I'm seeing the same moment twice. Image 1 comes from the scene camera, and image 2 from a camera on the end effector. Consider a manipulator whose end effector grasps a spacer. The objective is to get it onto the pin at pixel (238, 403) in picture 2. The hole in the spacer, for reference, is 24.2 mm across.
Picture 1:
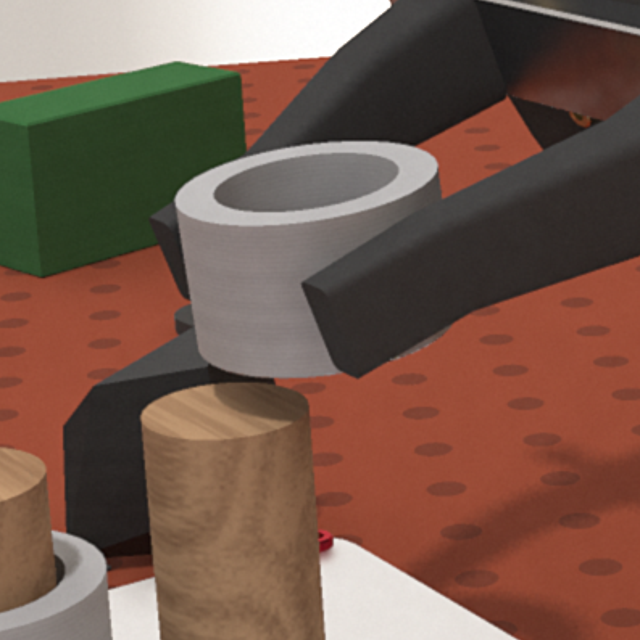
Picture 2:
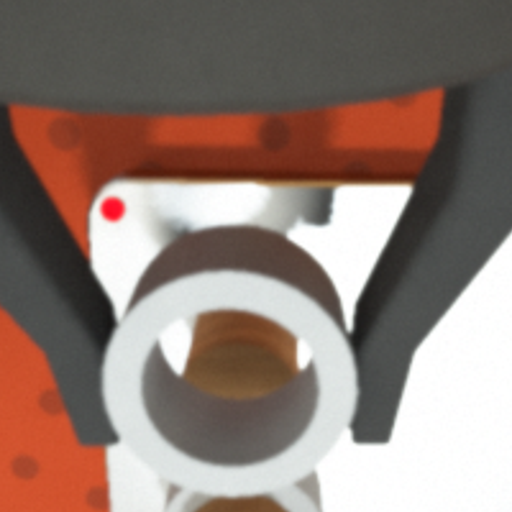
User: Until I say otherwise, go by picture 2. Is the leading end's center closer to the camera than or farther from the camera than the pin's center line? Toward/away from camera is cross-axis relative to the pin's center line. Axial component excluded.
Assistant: closer
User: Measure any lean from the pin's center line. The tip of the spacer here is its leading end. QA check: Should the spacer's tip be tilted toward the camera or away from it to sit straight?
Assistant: The tip should be tilted 5° away from the camera.
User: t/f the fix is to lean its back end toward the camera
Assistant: true
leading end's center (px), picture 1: (327, 329)
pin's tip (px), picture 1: (225, 410)
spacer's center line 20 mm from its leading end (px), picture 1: (306, 184)
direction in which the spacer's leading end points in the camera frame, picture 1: [0.13, 0.96, 0.25]
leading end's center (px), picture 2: (237, 330)
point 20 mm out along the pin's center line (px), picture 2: (232, 457)
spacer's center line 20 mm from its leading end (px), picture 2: (230, 390)
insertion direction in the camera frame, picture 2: [0.00, -0.41, 0.91]
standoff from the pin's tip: 7.5 mm
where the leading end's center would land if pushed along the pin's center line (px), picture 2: (239, 314)
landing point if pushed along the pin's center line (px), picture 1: (331, 383)
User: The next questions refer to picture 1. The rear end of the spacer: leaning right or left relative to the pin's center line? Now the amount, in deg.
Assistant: left, 4°
